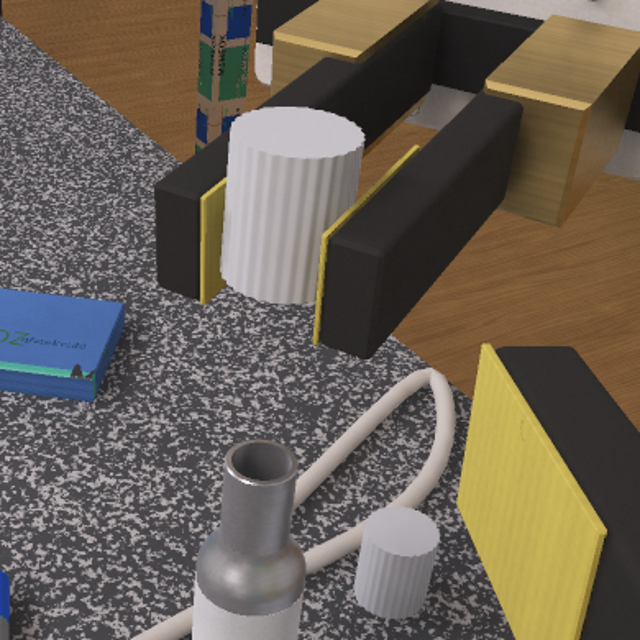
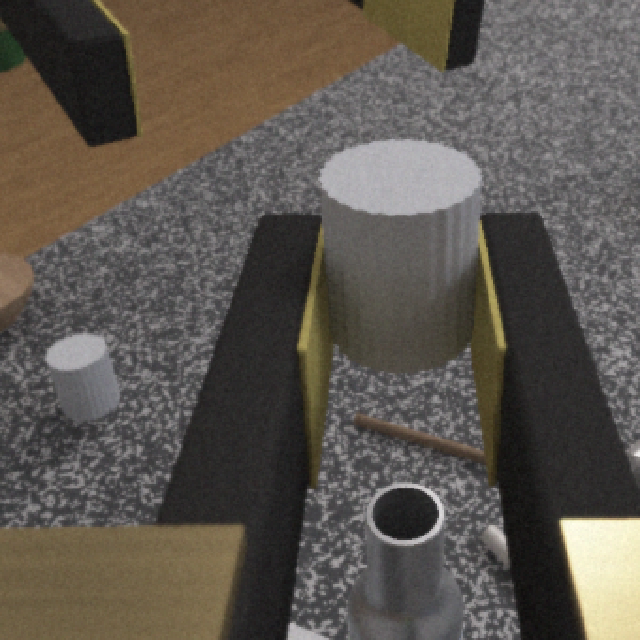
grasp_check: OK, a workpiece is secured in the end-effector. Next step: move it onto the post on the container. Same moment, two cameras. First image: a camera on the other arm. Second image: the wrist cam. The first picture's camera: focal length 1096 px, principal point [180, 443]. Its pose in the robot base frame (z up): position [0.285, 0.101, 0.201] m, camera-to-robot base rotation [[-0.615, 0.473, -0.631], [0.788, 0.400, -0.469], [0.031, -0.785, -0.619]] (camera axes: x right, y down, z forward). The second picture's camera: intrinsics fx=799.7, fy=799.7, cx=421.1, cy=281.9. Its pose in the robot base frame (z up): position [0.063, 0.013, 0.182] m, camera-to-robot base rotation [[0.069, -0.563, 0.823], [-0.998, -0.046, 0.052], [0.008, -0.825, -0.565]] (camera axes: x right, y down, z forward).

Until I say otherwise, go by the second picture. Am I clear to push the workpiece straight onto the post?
Yes. It's lined up and straight, so push it straight on.
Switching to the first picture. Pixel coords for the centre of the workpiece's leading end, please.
[281, 273]
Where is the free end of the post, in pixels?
[261, 461]
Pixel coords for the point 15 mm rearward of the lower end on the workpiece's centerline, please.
[291, 186]
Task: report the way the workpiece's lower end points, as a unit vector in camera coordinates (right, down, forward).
[-0.04, 0.79, 0.61]
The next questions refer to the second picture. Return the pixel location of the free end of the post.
[405, 512]
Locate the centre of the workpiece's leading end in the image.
[402, 326]
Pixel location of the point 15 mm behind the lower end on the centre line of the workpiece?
[401, 234]
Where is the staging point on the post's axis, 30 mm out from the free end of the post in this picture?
[404, 376]
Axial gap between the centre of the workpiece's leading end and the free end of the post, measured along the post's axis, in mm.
39.2 mm
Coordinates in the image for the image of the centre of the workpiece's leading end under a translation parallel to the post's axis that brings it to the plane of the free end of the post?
[403, 512]
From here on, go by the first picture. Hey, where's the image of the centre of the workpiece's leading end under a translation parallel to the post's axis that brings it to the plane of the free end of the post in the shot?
[262, 461]
